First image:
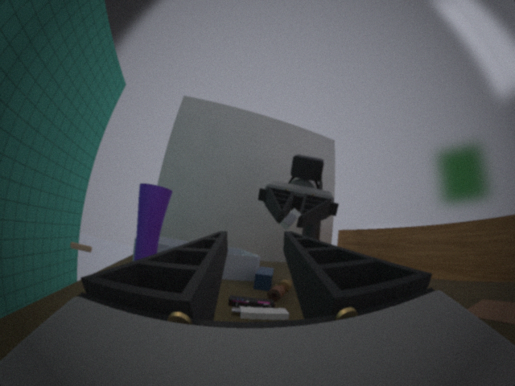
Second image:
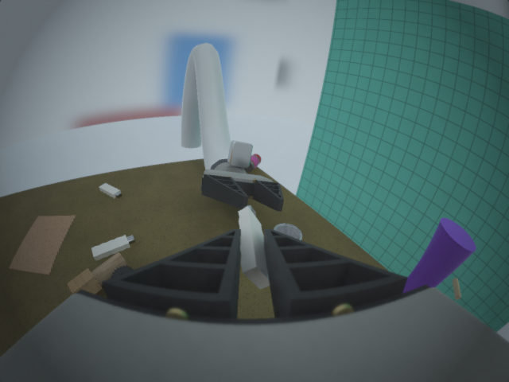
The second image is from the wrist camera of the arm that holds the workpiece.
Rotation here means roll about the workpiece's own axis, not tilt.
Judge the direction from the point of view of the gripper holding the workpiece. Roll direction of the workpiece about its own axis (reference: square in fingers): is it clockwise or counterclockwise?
Counterclockwise
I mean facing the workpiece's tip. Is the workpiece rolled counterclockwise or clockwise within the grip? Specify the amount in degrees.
31° clockwise
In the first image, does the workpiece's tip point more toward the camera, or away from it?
Toward
